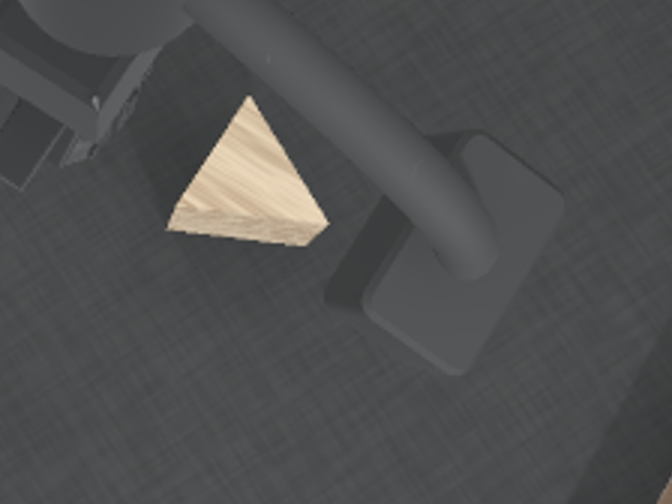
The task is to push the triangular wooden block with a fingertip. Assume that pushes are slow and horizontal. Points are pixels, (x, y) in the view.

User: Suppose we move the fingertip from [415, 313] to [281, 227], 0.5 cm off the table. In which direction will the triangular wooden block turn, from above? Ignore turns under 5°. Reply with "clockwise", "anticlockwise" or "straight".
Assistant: straight

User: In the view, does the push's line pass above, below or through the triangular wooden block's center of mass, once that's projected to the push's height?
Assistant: Through it

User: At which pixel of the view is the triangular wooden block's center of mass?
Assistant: [242, 188]

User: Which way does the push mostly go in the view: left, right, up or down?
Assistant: left
